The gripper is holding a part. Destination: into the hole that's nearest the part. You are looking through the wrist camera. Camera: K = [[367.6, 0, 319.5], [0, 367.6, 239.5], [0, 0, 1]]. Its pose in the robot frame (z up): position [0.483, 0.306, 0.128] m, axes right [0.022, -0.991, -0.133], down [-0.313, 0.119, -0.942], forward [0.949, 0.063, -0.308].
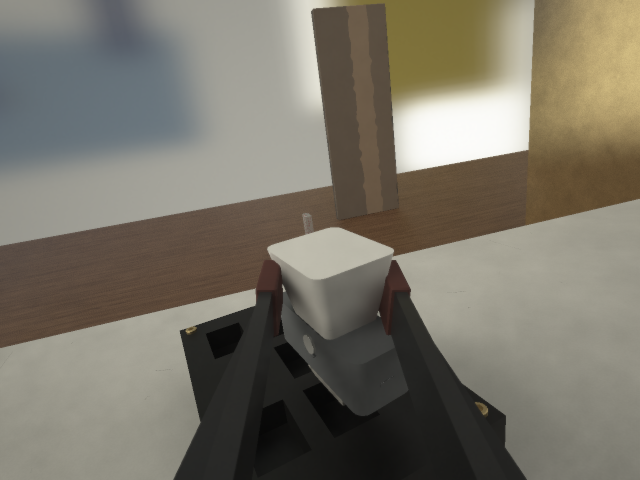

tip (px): (342, 382)
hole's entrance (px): (338, 401)
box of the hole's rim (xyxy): [302, 372, 380, 438]
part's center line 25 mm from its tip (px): (335, 322)
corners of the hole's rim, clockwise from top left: (302, 390), (342, 372), (380, 414), (334, 438)
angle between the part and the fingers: 92°
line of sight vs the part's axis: 48°
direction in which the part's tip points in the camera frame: [0.11, 0.93, 0.34]
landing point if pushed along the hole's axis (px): (343, 391)

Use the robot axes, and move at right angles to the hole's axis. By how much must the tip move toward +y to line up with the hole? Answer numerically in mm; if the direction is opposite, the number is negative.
1.7

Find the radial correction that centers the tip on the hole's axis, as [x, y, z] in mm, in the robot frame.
[-4.8, 1.7, 0.0]

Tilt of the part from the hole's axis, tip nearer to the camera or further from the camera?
further

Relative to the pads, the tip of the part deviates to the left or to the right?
right

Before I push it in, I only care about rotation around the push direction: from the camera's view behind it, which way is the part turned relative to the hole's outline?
Counterclockwise

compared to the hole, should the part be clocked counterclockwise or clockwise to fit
clockwise

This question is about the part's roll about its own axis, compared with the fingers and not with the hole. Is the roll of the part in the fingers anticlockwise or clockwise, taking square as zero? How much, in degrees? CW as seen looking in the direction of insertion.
30° anticlockwise

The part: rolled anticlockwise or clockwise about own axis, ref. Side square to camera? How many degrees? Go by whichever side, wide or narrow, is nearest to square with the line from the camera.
29° anticlockwise

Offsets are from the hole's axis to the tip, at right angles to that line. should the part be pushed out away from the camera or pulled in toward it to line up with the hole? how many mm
pulled in toward the camera, 4.6 mm

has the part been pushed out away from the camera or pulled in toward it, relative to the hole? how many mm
pushed out away from the camera, 4.6 mm

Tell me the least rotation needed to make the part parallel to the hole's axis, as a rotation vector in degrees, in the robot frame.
[-1, 2, 0]
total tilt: 2°
